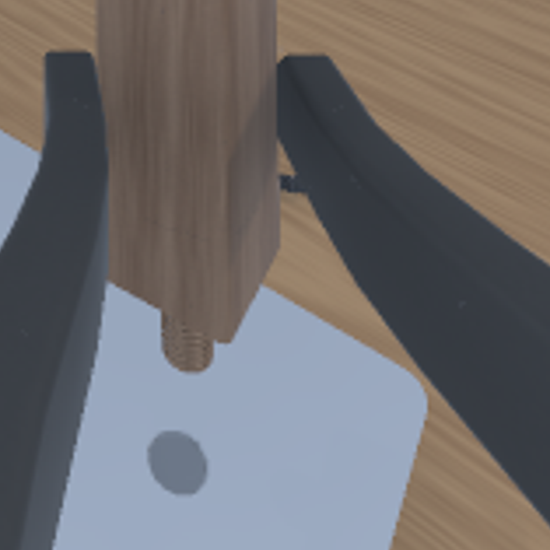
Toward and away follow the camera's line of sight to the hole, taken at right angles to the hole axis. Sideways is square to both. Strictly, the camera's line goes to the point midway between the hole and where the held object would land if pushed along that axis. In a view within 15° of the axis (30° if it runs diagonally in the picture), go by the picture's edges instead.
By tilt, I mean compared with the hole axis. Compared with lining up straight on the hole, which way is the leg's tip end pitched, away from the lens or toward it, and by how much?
Toward the lens, 7°

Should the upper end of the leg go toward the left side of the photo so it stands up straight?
No

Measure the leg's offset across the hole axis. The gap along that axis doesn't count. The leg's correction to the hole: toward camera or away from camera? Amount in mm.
Toward camera, 4.1 mm.

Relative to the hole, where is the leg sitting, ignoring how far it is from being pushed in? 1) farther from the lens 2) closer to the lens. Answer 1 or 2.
1

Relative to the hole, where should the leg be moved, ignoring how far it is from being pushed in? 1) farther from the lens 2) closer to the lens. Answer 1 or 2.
2
